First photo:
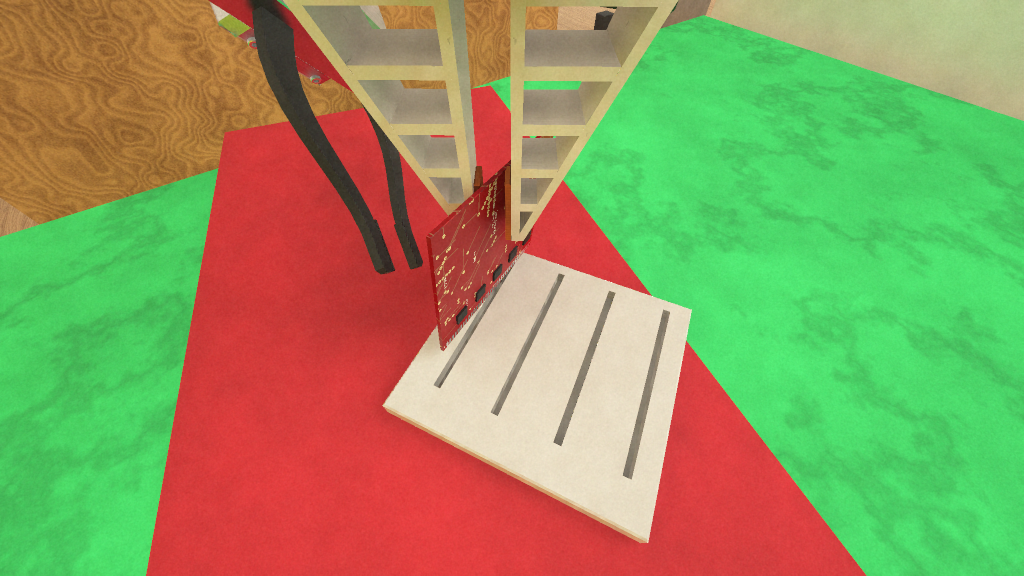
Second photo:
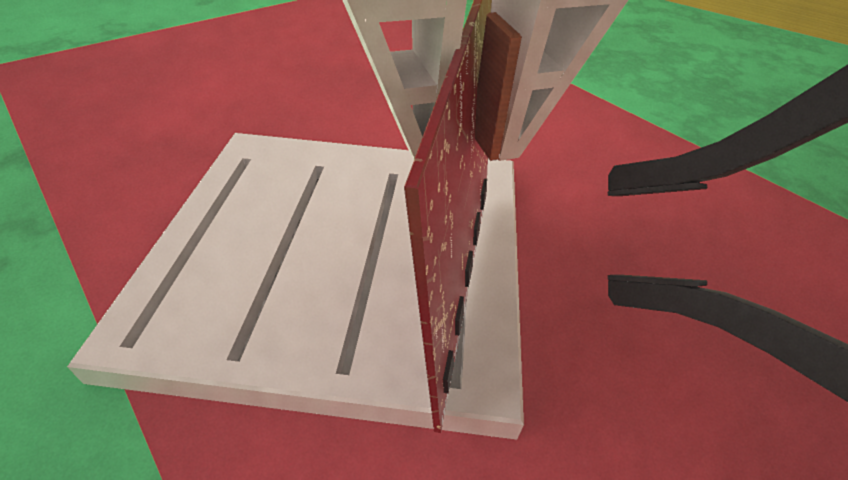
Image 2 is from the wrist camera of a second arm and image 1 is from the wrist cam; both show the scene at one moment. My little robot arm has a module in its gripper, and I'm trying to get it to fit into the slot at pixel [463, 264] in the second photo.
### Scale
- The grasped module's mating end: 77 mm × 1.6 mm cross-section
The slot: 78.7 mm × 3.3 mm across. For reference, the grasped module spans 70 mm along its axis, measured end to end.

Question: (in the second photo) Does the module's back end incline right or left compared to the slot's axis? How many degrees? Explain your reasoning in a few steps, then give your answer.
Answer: Bottom at (465, 291)
50 mm back along its center line: (465, 136)
If it were straight, that would be at (492, 132)
The difference has a component of 25.5 px left
At about 5.17 px/mm, that's 25.5 / 5.17 = 4.9 mm
Its back end leans asin(4.9 / 50) = 6° that way, so its bottom points right
=> Left, 6 degrees

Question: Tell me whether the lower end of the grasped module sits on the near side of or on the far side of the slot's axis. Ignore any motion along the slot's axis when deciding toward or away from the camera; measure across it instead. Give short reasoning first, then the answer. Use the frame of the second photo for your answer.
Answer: The second photo: bottom at (465, 291), slot at (463, 264)
The first photo: bottom at (490, 291), slot at (480, 314)
Let g be the gap along the axis, d the offset away from the second photo's camera, and s the offset to the right in the second photo
s ≈ 1.8 mm
In the second photo it looks -7.3 mm out along the axis: 0.67 g + 0.74 d - 0.01 s = -7.3
In the first photo it looks 10.6 mm out along the axis: 0.54 g - 0.66 d + 0.52 s = 10.6
Solving: g = 2.8 mm, d = -12.4 mm
=> Near side

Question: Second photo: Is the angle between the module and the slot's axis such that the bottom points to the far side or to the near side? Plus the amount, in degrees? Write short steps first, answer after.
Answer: Bottom at (465, 291)
50 mm back along its center line: (465, 136)
If it were straight, that would be at (492, 132)
The difference has a component of 6.1 px to the near side
At about 2.83 px/mm, that's 6.1 / 2.83 = 2.2 mm
Its back end leans asin(2.2 / 50) = 3° that way, so its bottom points to the far side
=> Far side, 3 degrees

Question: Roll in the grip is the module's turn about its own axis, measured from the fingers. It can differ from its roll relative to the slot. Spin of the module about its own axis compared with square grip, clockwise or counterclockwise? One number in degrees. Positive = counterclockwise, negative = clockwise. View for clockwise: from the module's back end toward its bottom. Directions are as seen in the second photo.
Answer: -30

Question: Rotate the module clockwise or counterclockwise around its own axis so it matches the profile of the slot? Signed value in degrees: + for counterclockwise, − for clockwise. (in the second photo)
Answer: 6

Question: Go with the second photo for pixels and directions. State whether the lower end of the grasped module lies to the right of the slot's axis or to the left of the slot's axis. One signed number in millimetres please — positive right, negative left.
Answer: 1.8

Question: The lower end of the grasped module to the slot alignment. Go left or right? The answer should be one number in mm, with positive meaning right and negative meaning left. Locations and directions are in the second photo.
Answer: -1.8

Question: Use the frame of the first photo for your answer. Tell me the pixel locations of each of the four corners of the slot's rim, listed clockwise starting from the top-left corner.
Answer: (512, 257), (517, 258), (440, 388), (433, 385)

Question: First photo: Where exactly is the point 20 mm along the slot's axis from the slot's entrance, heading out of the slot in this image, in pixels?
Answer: (477, 289)

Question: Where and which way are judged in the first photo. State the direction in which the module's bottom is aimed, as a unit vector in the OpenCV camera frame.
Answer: [-0.11, 0.58, 0.81]

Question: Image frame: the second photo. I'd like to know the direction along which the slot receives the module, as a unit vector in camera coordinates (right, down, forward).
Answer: [-0.04, 0.70, 0.71]

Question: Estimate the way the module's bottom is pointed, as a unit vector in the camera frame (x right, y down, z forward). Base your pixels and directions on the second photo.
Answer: [0.06, 0.68, 0.73]

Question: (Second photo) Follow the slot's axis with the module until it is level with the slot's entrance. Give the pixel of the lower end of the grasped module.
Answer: (464, 298)

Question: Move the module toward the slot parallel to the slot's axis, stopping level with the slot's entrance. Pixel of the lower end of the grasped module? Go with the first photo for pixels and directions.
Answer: (490, 294)

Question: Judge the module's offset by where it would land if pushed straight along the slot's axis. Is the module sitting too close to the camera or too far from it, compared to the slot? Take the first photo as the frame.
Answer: Too far

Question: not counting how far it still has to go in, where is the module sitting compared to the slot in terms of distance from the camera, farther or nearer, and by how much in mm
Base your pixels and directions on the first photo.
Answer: farther, 11.0 mm
